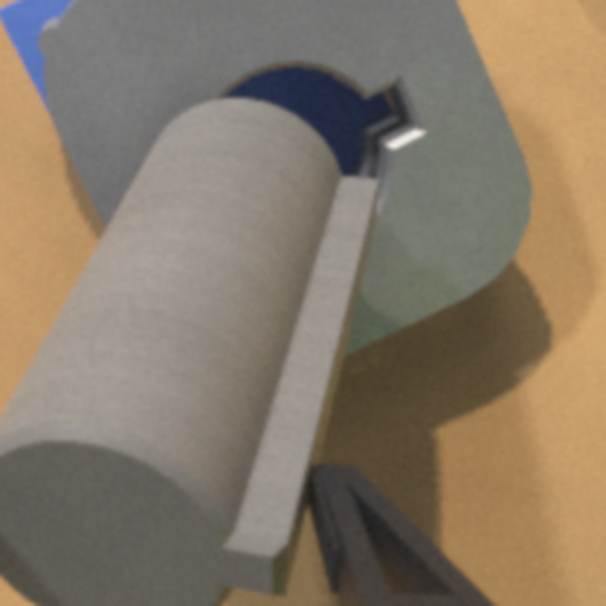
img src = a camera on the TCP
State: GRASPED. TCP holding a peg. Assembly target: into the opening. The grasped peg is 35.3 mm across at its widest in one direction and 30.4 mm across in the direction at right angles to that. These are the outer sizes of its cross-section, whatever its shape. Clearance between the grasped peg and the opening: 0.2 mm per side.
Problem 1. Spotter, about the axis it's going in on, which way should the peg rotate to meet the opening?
Counterclockwise
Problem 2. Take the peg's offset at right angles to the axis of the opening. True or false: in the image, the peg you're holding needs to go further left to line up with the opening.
False
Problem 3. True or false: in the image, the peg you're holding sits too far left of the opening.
True
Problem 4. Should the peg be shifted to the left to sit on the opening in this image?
No
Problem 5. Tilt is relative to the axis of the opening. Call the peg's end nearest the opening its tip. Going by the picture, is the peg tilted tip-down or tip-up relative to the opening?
tip-up
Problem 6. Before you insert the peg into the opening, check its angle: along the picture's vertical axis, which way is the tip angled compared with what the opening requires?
Up
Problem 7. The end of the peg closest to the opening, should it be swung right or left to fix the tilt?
It should be swung left.
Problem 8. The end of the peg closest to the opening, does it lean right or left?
It leans right.
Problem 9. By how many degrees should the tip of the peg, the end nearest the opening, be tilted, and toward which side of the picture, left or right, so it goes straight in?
18.0° to the left
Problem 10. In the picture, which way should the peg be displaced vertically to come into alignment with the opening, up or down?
Up
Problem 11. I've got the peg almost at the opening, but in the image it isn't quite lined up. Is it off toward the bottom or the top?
bottom
